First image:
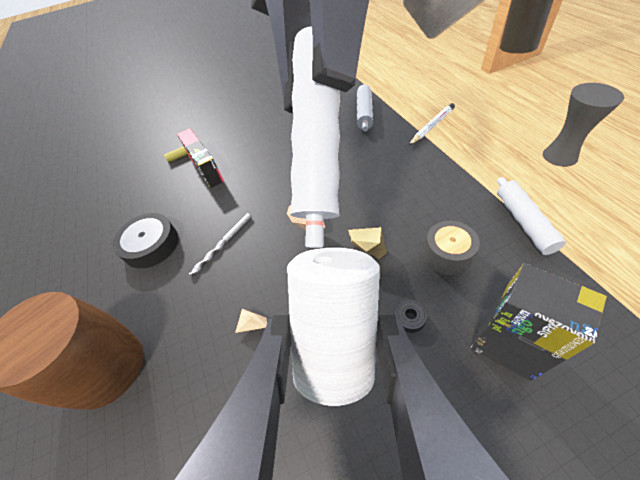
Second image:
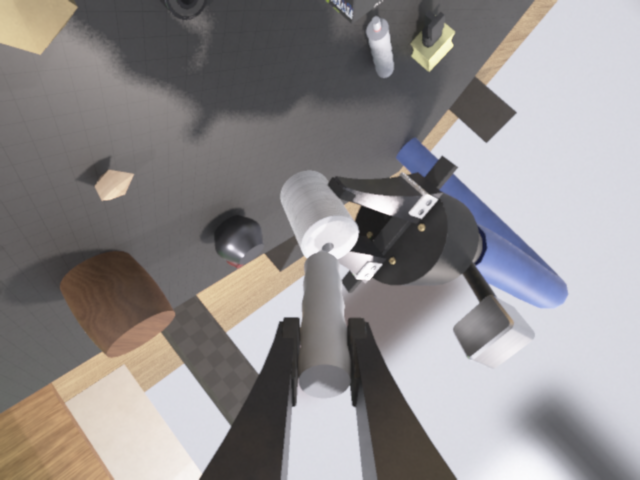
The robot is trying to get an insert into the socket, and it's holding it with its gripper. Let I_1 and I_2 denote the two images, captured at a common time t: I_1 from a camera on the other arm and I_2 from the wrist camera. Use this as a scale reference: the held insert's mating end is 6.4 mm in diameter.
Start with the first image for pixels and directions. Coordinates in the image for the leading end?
(314, 246)

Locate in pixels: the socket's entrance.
(322, 260)

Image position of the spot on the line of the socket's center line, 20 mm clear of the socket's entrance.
(322, 204)

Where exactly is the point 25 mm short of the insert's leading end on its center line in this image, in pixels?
(315, 178)

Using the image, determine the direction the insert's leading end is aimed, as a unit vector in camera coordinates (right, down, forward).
[-0.01, 1.00, -0.07]

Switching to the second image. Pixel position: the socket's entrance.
(327, 247)

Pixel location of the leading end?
(321, 255)

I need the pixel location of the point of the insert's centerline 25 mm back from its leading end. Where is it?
(322, 283)

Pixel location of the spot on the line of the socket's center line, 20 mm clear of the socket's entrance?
(341, 274)

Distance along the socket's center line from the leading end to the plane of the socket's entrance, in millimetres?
4 mm

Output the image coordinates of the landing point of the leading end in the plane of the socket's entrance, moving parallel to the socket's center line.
(319, 250)

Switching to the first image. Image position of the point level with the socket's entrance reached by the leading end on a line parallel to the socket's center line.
(314, 257)

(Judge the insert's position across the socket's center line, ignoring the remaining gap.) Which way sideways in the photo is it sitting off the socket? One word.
left

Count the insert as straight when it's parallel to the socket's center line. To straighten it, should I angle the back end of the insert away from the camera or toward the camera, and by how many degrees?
Toward the camera, 22 degrees

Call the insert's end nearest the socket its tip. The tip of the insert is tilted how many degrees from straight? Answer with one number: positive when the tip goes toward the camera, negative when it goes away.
+22°

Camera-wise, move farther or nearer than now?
Nearer

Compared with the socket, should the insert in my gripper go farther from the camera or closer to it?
It should go closer to the camera.

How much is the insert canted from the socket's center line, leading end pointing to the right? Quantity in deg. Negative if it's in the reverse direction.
-2

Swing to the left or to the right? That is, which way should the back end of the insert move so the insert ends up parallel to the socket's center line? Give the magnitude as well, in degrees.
2 degrees left
